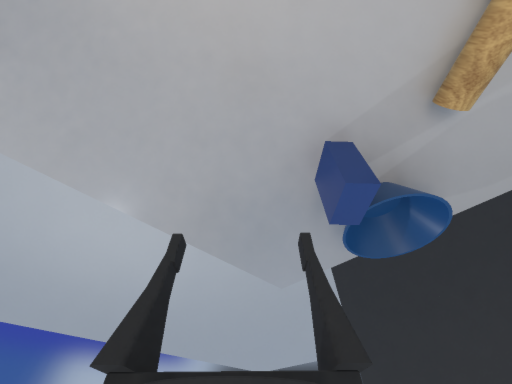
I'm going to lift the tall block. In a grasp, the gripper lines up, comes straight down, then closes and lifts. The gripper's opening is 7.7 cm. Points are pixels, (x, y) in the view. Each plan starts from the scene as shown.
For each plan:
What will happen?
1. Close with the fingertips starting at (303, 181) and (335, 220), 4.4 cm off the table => It slips out as the fingers close.
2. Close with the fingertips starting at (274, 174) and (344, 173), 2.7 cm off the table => A finger hits the tall block on the way in.
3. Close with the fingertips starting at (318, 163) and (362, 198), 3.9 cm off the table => A finger hits the bowl on the way in.
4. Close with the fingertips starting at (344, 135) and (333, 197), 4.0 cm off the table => A finger hits the tall block on the way in.
